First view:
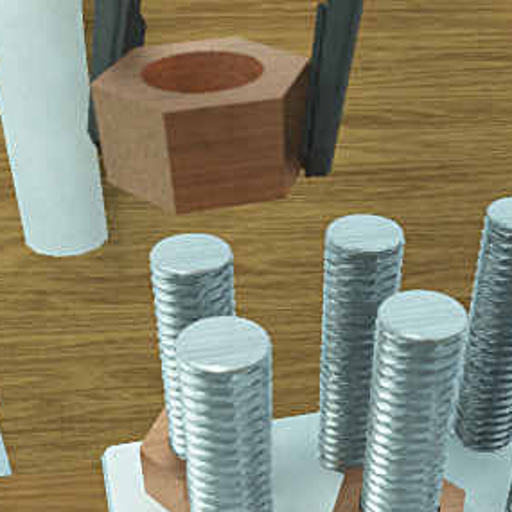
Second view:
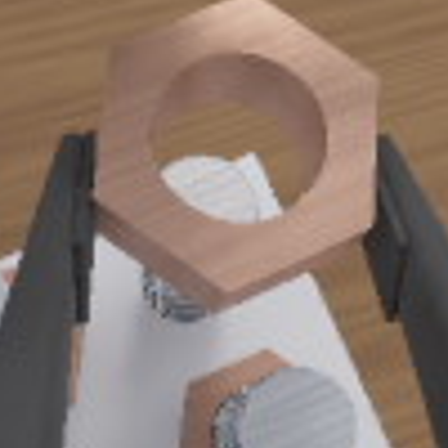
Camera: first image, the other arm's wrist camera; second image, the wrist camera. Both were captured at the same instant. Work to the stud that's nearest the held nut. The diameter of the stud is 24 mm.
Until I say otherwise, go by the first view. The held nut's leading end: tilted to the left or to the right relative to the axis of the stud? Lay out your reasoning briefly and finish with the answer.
Leading end at [211, 168]
20 mm back along its center line: [202, 72]
If it were straight, that would be at [206, 72]
The difference has a component of 3.7 px to the left
At about 5.04 px/mm, that's 3.7 / 5.04 = 0.7 mm
Its top leans asin(0.7 / 20) = 2° that way, so its leading end points to the right
Final answer: right

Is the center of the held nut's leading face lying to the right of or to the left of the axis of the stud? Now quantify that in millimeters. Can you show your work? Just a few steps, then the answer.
Leading end at [211, 168], stud at [222, 340]
Gap along the axis ≈ 41.5 mm
Pushed straight on, it lands at [221, 330]
Its miss has a component of 1.4 px to the left
Scale that way ≈ 4.11 px/mm
Offset = 1.4 / 4.11 = 0.3 mm
Final answer: left, 0.3 mm

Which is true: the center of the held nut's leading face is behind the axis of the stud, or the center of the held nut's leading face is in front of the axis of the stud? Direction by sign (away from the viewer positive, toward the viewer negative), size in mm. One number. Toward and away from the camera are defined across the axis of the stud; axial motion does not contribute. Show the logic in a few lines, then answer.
The first view: leading end at [211, 168], stud at [222, 340]
The second view: leading end at [224, 176], stud at [201, 210]
Let g be the gap along the axis, d the offset away from the first view's camera, and s the offset to the right in the first view
s ≈ -0.3 mm
In the first view it looks 36.8 mm out along the axis: 0.83 g + 0.56 d = 36.8
In the second view it looks 6.1 mm out along the axis: 0.23 g - 0.86 d - 0.46 s = 6.1
Solving: g = 41.5 mm, d = 4.2 mm
Final answer: 4.2
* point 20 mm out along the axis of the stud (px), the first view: [218, 267]
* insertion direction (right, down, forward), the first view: [-0.01, 0.77, 0.64]
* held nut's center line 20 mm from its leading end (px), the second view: [239, 135]
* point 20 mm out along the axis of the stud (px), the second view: [207, 185]
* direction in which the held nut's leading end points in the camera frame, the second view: [-0.04, 0.27, 0.96]
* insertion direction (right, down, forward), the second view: [-0.01, 0.25, 0.97]
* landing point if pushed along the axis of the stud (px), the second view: [208, 231]
